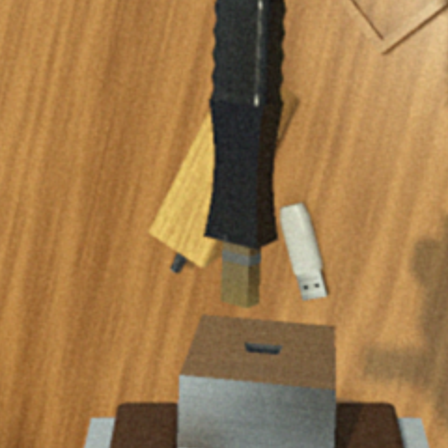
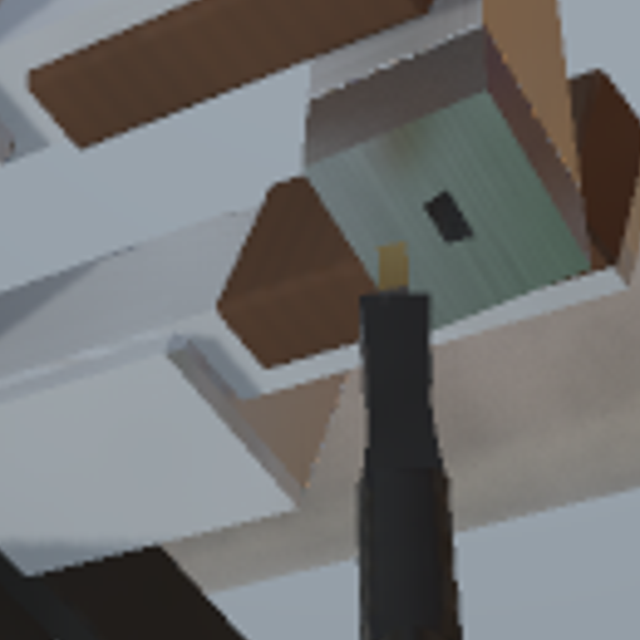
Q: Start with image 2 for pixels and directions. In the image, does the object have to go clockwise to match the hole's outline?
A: No.
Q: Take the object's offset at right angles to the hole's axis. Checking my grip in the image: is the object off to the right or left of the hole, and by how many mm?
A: Left, 3.7 mm
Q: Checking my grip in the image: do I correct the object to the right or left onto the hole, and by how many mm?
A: Right, 3.7 mm
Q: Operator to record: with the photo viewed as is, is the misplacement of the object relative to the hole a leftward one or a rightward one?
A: Leftward
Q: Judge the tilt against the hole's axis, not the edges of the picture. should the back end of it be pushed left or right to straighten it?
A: left
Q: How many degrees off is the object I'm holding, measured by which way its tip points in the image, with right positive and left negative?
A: -2.4°
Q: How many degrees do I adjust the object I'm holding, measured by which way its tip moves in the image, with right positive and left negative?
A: 2.4°
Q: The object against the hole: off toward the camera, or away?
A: toward the camera
